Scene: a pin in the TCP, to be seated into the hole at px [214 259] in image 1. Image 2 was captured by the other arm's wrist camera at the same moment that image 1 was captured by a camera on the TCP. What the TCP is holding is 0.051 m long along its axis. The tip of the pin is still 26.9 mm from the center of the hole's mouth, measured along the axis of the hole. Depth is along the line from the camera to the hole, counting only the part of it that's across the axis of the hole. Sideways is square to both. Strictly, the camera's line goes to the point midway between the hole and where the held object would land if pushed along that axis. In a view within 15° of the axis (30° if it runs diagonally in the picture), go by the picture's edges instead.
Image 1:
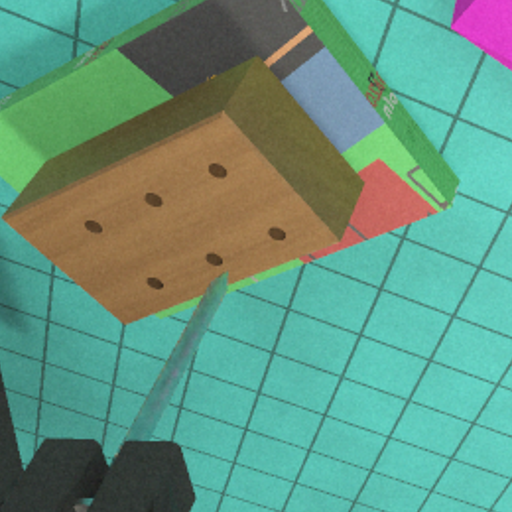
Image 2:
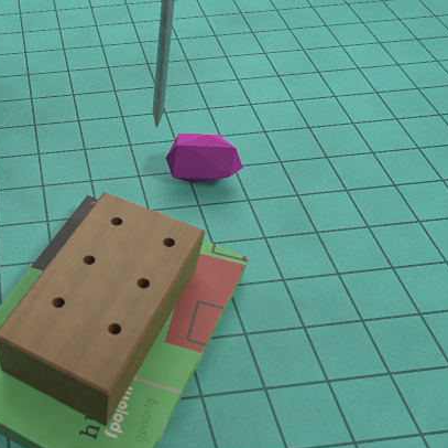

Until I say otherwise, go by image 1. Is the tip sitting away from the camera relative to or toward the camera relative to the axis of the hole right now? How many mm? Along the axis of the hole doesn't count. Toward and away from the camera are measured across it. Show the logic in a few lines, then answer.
Image 1: tip at (226, 271), hole at (214, 259)
Image 2: tip at (156, 127), hole at (143, 283)
Let g be the gap along the axis, d the offset away from image 1's camera, and s the offset to the right in image 1
s ≈ 2.8 mm
In image 1 it looks 0.9 mm out along the axis: 0.76 g + 0.65 d - 0.01 s = 0.9
In image 2 it looks 40.2 mm out along the axis: 0.61 g - 0.78 d + 0.13 s = 40.2
Solving: g = 26.9 mm, d = -30.0 mm
Answer: 30.0 mm toward
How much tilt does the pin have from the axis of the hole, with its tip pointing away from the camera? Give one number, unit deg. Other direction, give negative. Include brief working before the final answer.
If it were straight, the pin would be seen about 50° from end-on
It's seen about 41° from end-on
Its back end leans 50 - 41 = 9° toward the camera, so its tip points away from the camera
Answer: 9
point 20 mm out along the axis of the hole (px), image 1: (173, 333)
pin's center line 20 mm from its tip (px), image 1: (183, 353)
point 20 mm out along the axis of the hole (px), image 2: (150, 231)
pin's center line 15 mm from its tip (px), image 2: (161, 69)
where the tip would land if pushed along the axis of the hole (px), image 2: (147, 202)
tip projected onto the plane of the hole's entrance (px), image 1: (280, 168)
